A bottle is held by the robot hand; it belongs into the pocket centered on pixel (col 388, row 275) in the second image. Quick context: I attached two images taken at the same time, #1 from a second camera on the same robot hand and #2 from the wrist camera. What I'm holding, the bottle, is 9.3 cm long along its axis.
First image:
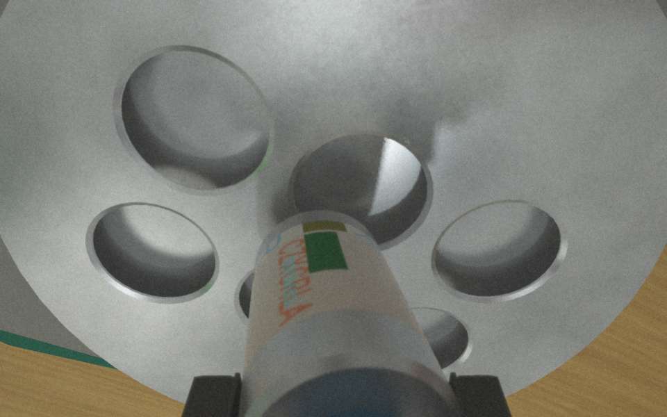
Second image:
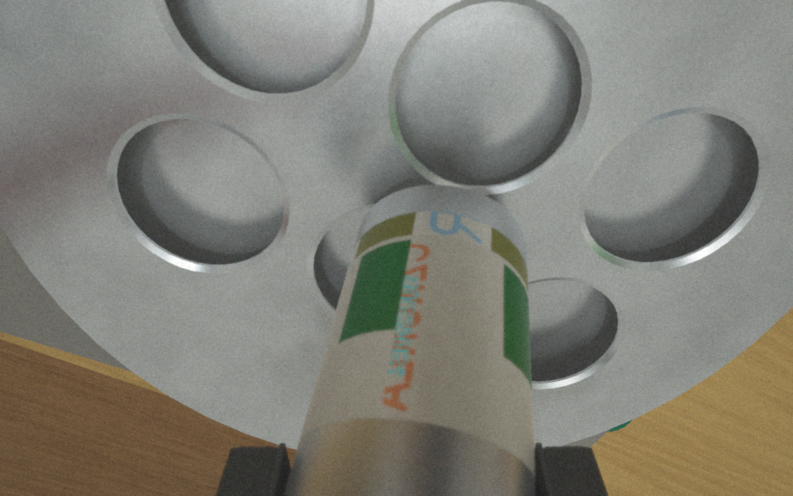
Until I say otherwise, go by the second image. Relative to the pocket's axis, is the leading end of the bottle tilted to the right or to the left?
Right
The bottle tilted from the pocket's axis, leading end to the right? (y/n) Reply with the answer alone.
Yes
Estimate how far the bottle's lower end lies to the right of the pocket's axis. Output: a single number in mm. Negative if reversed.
16.5
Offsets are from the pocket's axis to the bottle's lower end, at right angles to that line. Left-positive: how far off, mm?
-16.5 mm
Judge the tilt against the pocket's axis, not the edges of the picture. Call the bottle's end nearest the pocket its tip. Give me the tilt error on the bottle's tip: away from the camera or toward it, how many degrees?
Toward the camera, 13°
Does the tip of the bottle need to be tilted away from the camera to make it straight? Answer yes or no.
yes
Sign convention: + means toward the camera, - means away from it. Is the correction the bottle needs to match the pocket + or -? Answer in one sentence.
The correction is -.
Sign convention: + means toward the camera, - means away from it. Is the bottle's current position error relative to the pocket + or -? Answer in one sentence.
The error is +.
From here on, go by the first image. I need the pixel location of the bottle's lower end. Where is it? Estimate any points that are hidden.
(318, 267)
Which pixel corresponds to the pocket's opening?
(360, 197)
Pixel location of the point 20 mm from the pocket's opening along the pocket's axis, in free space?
(362, 228)
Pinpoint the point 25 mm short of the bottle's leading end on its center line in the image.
(325, 303)
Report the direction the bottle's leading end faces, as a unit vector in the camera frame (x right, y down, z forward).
[-0.12, -0.34, 0.93]
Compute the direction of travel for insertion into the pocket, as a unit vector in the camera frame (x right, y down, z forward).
[0.01, -0.55, 0.83]
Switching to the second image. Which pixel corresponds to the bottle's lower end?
(441, 245)
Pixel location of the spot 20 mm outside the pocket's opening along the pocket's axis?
(387, 314)
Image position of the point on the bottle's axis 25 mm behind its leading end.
(432, 315)
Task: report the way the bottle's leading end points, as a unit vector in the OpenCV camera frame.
[0.15, -0.72, 0.68]
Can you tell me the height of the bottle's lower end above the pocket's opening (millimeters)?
14.8
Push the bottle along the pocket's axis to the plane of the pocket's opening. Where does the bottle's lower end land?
(438, 219)
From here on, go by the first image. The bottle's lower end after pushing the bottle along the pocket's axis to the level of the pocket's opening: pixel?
(319, 243)
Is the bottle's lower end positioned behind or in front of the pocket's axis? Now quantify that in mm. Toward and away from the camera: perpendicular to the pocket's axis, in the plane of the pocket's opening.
21.8 mm behind
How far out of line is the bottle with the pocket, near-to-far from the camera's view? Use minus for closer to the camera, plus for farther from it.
+21.8 mm
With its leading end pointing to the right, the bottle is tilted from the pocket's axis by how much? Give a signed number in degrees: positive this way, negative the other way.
-8
